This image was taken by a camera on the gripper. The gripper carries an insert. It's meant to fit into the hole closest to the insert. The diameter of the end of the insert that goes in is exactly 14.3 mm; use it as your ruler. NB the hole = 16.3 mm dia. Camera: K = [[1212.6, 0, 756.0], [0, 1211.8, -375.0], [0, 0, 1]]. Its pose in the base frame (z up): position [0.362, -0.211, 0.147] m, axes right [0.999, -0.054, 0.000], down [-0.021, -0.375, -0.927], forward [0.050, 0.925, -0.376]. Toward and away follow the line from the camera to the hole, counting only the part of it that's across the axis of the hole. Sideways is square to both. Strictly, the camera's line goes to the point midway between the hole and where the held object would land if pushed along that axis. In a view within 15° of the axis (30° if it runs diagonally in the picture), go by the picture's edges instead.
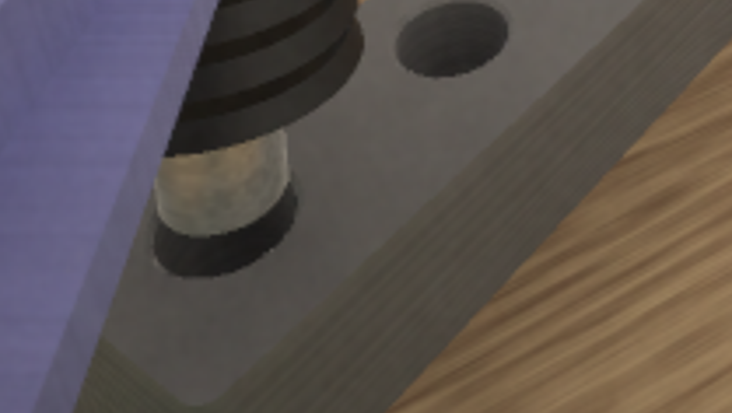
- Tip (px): (225, 194)
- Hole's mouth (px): (225, 215)
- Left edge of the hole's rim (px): (152, 244)
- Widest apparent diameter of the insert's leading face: 130 px
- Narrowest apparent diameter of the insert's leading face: 70 px
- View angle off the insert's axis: 54°
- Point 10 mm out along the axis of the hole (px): (211, 153)
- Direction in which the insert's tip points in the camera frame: [0.00, 0.97, 0.24]
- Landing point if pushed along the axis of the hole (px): (232, 229)
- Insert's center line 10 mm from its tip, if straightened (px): (210, 129)
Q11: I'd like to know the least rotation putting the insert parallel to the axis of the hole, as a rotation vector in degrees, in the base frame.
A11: [8, 0, 0]
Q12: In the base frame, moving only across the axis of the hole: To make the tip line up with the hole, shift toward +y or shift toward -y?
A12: +y
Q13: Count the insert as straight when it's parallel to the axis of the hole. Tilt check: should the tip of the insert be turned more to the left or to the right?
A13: right
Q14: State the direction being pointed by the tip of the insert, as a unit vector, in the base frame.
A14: [-0.01, -0.14, -0.99]
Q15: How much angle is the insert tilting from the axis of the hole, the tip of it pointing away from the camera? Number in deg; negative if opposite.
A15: -7
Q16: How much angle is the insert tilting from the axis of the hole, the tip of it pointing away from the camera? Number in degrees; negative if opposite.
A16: -7
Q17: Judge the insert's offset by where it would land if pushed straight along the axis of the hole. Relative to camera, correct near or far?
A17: Far
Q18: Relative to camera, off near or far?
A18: Near
